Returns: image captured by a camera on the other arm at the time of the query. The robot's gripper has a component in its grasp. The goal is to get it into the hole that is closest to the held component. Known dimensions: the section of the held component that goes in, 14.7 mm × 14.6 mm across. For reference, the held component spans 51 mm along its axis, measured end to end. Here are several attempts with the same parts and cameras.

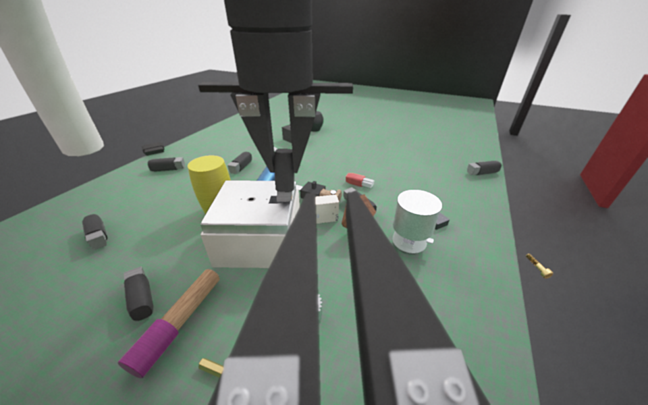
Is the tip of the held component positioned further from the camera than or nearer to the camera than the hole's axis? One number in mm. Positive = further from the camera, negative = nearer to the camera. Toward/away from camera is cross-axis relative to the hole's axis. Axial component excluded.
-2
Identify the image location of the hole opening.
(276, 199)

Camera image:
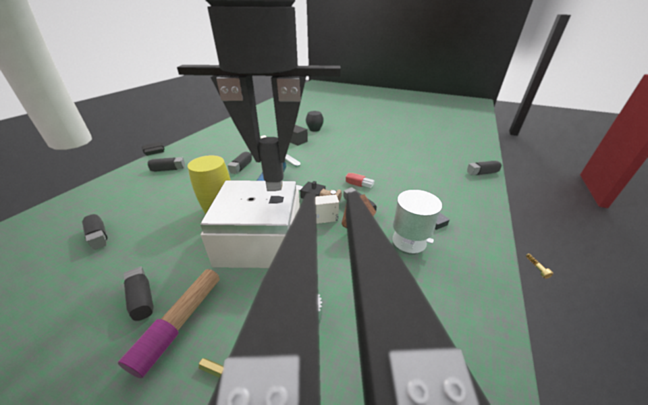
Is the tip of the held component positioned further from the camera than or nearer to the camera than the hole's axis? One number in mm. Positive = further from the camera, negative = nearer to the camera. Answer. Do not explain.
0
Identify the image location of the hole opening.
(276, 199)

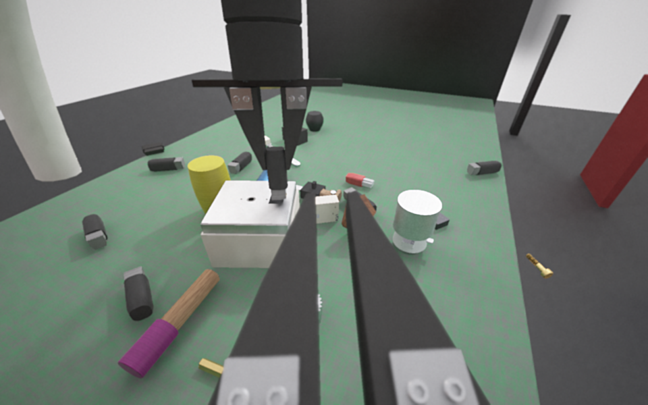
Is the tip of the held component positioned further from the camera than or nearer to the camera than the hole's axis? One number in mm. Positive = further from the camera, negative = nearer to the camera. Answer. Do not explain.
-1
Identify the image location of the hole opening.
(276, 199)

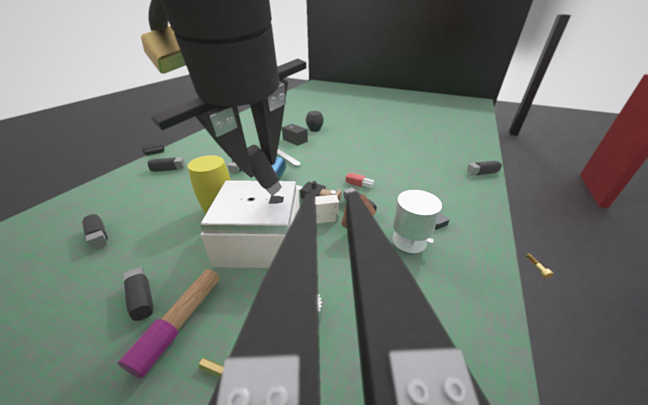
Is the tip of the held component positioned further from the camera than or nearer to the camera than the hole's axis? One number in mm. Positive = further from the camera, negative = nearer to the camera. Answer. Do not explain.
+4
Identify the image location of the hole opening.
(276, 199)

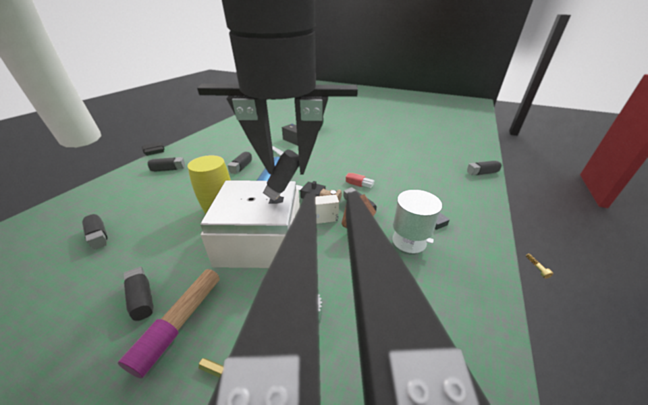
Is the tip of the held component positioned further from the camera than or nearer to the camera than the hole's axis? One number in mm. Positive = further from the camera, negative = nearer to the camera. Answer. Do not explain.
+1
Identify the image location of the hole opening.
(276, 199)
